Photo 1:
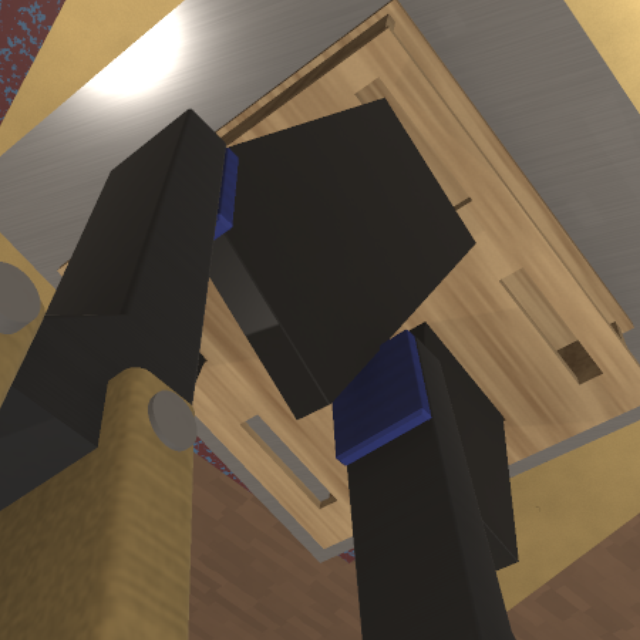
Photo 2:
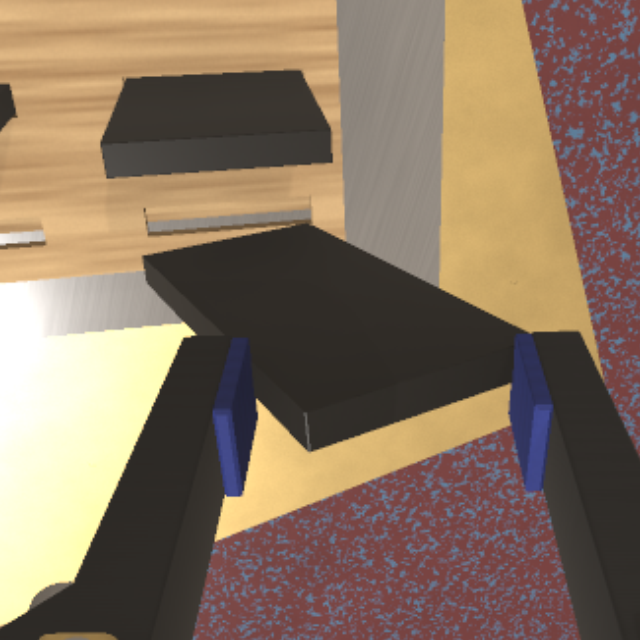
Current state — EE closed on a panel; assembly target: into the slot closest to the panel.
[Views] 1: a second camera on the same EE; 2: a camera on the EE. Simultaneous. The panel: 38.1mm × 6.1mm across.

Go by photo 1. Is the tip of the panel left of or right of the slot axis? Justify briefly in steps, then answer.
Leading end at (419, 176), slot at (414, 148)
Gap along the axis ≈ 18.0 mm
Pushed straight in, it lands at (421, 147)
Its miss has a component of 6.5 px right
Scale that way ≈ 4.14 px/mm
Offset = 6.5 / 4.14 = 1.6 mm
Answer: Right
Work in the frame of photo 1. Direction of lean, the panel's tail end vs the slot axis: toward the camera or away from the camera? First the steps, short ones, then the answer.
Leading end at (419, 176)
50 mm back along its center line: (331, 232)
If it were straight, that would be at (414, 293)
The difference has a component of 46.6 px toward the camera
At about 5.14 px/mm, that's 46.6 / 5.14 = 9.1 mm
Its tail end leans asin(9.1 / 50) = 10° that way, so its leading end points away from the camera
Answer: Toward
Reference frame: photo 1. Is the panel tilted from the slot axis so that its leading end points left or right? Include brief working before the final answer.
Leading end at (419, 176)
50 mm back along its center line: (331, 232)
If it were straight, that would be at (414, 293)
The difference has a component of 85.3 px left
At about 5.92 px/mm, that's 85.3 / 5.92 = 14.4 mm
Its tail end leans asin(14.4 / 50) = 17° that way, so its leading end points right
Answer: Right
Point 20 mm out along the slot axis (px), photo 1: (412, 181)
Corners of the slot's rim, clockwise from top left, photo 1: (354, 94), (378, 76), (472, 200), (448, 215)
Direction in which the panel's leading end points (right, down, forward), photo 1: [0.43, -0.22, 0.88]
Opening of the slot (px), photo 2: (230, 216)
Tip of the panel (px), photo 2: (230, 251)
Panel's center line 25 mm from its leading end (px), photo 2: (273, 281)
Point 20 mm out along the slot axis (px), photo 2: (233, 248)
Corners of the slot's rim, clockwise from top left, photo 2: (143, 208), (310, 195), (312, 223), (148, 237)
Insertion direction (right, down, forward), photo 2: [-0.21, -0.46, 0.87]
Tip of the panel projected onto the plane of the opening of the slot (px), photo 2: (228, 222)
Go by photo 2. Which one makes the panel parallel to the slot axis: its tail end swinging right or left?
Left
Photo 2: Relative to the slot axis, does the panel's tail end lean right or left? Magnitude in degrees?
19° right
